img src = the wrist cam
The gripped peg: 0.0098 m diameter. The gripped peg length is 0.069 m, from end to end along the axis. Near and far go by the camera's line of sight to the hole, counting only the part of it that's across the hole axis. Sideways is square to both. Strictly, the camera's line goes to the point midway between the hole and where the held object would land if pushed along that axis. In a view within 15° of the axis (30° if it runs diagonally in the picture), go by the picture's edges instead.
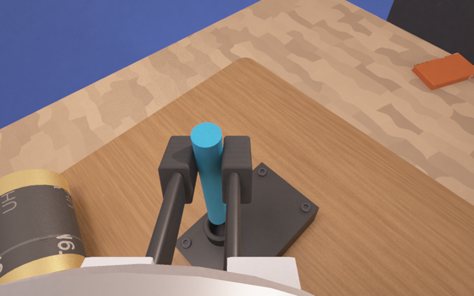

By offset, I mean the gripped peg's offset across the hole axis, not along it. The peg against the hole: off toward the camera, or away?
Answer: away
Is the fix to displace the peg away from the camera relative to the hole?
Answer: No
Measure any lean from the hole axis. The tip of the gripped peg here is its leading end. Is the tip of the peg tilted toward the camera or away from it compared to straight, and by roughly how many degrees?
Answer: Away from the camera, 1.5°
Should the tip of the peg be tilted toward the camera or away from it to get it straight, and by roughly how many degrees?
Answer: Toward the camera, 1.5°
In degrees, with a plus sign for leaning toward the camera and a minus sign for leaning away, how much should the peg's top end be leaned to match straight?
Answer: -1.5°
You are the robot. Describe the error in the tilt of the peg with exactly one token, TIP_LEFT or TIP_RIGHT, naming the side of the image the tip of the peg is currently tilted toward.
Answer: TIP_LEFT
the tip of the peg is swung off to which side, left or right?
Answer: left
